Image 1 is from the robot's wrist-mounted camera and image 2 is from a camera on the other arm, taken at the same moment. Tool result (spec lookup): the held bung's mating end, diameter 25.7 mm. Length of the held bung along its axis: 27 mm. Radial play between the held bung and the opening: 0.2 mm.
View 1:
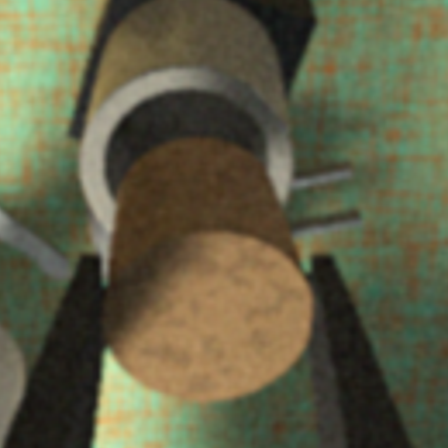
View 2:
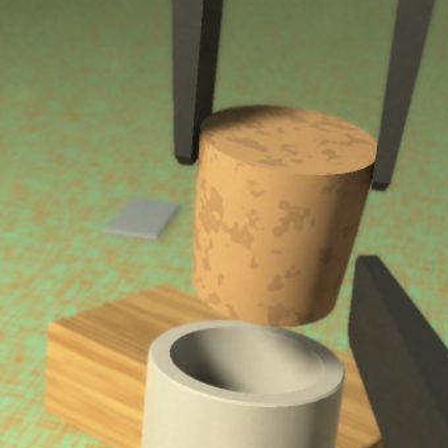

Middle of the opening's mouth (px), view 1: (186, 167)
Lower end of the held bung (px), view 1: (196, 208)
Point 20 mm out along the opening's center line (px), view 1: (184, 224)
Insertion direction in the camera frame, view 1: [-0.01, -0.45, 0.89]
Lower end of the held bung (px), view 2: (264, 288)
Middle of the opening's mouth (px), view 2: (246, 358)
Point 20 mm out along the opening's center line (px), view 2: (259, 246)
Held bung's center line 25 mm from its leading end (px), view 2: (287, 147)
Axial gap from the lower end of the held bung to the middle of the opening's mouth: 13.2 mm
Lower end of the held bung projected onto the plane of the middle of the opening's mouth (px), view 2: (255, 361)
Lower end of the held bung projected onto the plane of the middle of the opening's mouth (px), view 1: (197, 171)
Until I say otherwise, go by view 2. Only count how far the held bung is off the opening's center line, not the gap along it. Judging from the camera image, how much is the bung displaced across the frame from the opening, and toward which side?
1.5 mm toward the right
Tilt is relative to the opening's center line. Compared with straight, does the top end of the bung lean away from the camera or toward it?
toward
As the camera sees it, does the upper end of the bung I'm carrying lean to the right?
Yes
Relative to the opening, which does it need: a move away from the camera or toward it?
away
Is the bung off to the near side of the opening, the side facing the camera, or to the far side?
near
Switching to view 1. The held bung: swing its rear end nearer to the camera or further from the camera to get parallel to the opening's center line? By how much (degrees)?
Nearer, 7.6°
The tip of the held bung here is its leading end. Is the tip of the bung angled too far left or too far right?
Too far left
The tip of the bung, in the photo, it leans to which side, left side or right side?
left
